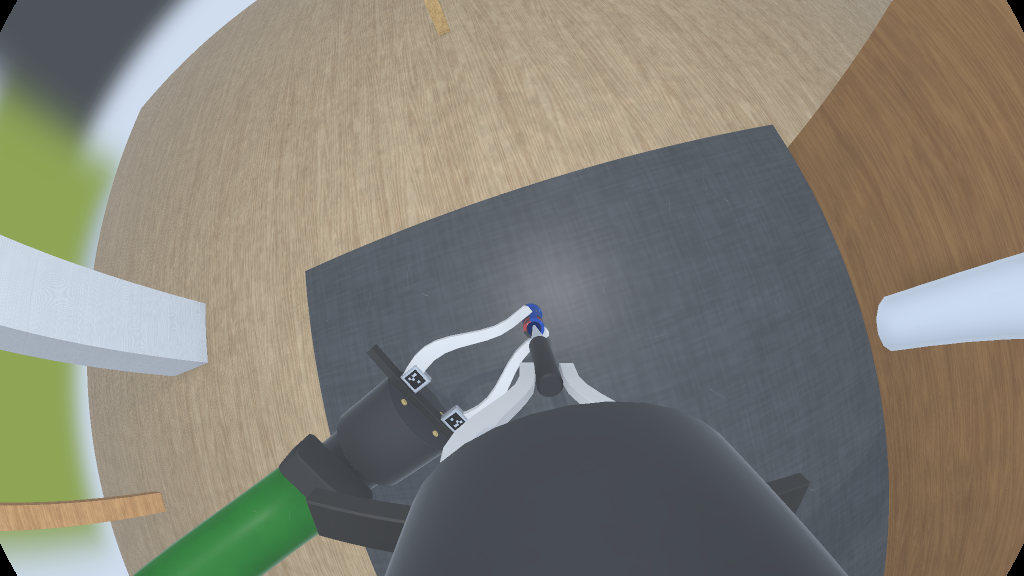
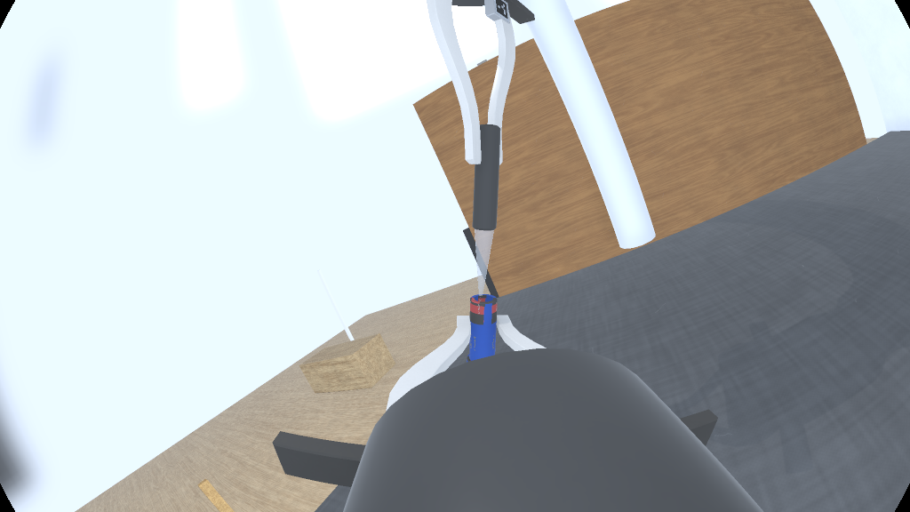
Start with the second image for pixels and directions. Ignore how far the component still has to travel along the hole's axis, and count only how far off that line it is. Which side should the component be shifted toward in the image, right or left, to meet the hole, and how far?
Right, 1.7 mm
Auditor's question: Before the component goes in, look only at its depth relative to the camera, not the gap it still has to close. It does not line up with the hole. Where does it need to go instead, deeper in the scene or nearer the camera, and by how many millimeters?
Nearer the camera, 1.1 mm
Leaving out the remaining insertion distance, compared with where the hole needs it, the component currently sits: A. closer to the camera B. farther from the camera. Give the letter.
B
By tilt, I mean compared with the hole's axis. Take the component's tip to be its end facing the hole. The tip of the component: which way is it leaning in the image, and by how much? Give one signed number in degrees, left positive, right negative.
2.4°
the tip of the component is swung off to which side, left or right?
left
